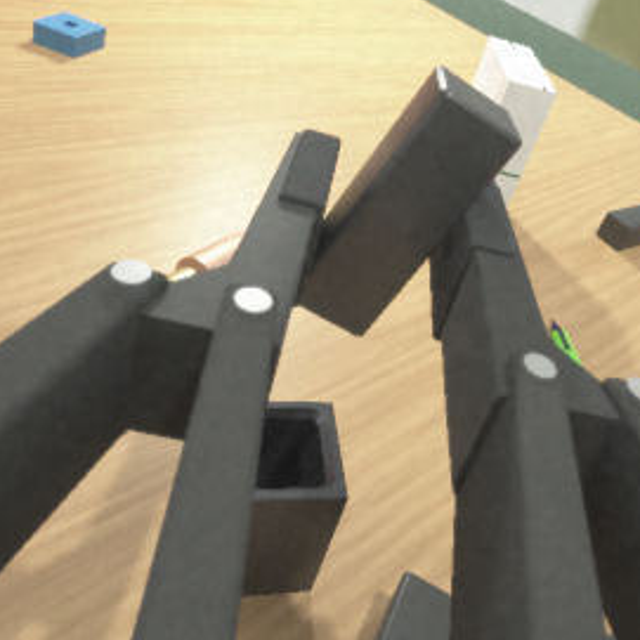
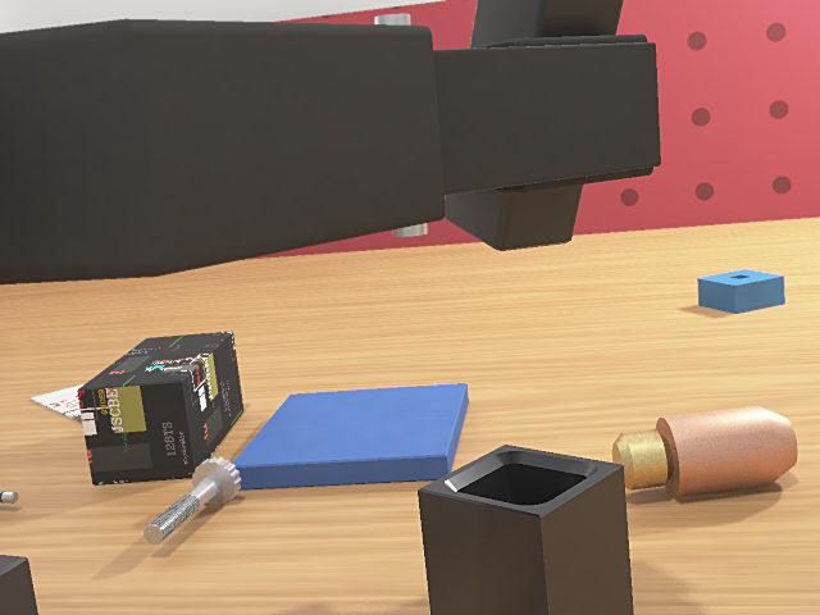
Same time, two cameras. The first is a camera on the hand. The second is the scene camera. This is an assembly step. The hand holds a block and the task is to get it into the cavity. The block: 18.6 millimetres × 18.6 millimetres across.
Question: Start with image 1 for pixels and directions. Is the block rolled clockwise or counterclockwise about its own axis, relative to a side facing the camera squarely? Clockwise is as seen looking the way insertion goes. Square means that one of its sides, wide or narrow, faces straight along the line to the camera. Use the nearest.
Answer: Counterclockwise
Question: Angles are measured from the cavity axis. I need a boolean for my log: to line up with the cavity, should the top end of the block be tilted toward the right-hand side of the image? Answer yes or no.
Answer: no
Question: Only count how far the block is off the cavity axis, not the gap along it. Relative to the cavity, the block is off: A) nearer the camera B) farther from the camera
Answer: B
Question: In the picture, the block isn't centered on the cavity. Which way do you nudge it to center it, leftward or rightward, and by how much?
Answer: Rightward, 0.7 mm
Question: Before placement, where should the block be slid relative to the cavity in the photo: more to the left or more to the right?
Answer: It should be slid more to the right.
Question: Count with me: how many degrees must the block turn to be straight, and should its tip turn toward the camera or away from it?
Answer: 6 degrees, away from the camera.
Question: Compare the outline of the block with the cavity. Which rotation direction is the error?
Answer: Clockwise
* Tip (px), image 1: (328, 295)
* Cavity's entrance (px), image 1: (284, 446)
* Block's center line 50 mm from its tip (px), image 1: (467, 116)
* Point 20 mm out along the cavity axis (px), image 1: (301, 391)
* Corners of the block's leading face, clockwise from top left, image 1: (299, 256), (362, 291), (358, 338), (288, 300)
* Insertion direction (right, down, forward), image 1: [-0.29, 0.83, 0.47]
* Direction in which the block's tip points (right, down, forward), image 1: [-0.58, 0.74, 0.34]
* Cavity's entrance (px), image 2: (520, 476)
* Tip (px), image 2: (505, 230)
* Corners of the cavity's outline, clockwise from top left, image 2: (448, 485), (509, 452), (592, 467), (533, 503)
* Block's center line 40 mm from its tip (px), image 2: (547, 14)
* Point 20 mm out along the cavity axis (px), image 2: (512, 377)
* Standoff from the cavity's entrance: 47.9 mm
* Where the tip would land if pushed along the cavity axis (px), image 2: (526, 472)
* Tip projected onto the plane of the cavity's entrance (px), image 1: (283, 439)
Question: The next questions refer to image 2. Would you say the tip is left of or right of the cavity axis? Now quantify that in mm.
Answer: Right, 1.2 mm
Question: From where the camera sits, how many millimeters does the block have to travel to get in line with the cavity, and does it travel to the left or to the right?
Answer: 1.2 mm, to the left
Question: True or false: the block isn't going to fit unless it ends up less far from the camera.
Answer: True
